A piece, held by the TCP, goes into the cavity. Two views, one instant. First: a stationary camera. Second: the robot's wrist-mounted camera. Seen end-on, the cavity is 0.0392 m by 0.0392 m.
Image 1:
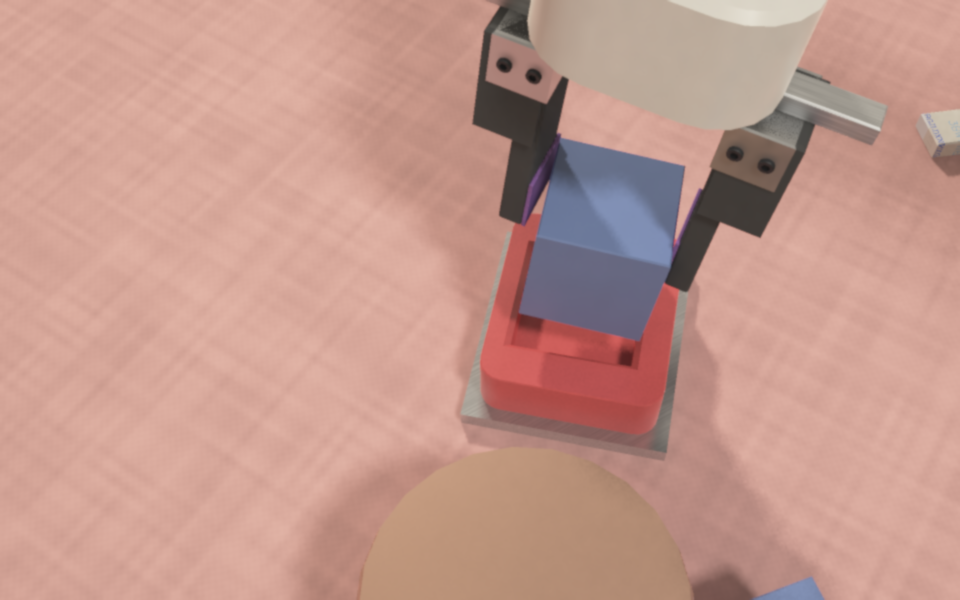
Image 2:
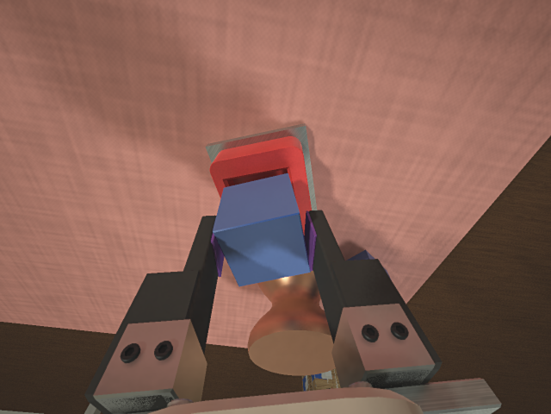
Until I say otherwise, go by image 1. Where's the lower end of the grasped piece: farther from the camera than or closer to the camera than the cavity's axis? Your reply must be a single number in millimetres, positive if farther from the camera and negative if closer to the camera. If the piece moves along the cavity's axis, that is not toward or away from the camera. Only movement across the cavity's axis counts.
3

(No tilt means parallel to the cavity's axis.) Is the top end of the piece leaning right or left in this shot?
Right.

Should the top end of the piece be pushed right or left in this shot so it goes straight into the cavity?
Left.

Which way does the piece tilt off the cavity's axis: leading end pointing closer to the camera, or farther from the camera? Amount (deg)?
0°

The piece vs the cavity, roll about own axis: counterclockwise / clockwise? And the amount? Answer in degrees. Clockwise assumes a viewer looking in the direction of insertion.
0°

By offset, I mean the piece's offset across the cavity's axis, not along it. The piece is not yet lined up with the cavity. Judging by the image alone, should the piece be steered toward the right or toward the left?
Toward the left

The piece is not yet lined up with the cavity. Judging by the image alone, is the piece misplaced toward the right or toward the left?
Toward the right

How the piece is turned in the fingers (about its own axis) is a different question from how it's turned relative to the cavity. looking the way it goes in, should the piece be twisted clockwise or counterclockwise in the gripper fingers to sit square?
clockwise

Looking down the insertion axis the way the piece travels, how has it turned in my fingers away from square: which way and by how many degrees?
Counterclockwise, 11 degrees
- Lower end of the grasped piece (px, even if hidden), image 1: x=588, y=278
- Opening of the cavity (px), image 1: x=580, y=302
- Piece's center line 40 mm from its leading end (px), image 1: x=612, y=201
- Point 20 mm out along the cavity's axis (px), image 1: x=585, y=266
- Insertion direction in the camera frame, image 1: [0.01, 0.56, 0.83]
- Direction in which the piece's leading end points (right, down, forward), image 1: [-0.09, 0.54, 0.84]
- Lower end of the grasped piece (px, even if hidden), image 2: x=263, y=207
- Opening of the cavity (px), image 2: x=263, y=201
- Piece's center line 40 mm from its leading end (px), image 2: x=265, y=252
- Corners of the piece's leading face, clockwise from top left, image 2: x=224, y=187, x=287, y=173, x=297, y=223, x=243, y=235
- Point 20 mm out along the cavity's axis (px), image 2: x=261, y=220
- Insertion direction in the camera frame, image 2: [0.03, -0.56, 0.83]
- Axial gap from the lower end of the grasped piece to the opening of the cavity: 10 mm
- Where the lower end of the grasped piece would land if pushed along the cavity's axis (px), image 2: x=264, y=198
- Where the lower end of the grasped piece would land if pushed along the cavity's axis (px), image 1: x=586, y=296

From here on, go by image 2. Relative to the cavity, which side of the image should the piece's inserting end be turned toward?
Right

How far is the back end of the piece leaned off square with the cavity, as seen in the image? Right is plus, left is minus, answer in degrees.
6°
